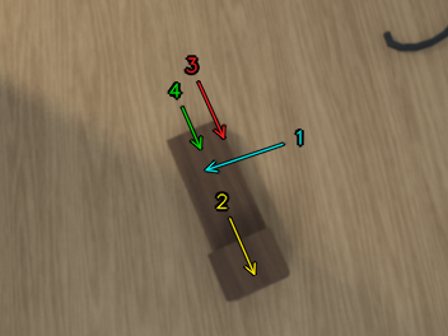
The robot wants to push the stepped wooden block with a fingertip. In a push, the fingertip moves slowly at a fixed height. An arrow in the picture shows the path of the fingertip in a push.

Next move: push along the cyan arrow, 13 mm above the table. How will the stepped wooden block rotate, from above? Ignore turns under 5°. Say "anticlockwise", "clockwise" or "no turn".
anticlockwise
